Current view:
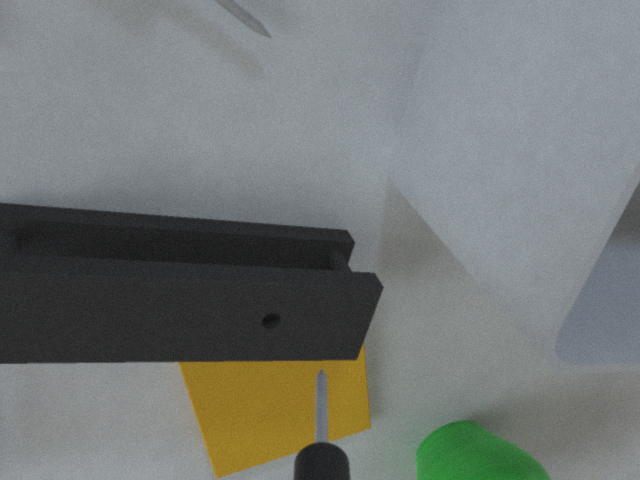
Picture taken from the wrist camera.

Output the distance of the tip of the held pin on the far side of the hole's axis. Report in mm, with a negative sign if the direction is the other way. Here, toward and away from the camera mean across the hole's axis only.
4.6
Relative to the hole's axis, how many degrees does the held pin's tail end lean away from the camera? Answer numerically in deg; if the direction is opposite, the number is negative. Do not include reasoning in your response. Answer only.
-19
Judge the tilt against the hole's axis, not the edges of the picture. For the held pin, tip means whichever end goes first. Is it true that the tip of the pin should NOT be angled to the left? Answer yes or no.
no
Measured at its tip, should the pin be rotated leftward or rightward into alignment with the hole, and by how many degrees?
Leftward, 12°
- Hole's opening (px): [271, 321]
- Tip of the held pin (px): [321, 369]
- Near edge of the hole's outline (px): [268, 314]
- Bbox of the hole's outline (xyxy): [261, 313, 281, 328]
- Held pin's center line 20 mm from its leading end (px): [321, 417]
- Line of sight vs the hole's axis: 42°
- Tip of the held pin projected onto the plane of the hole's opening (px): [301, 322]
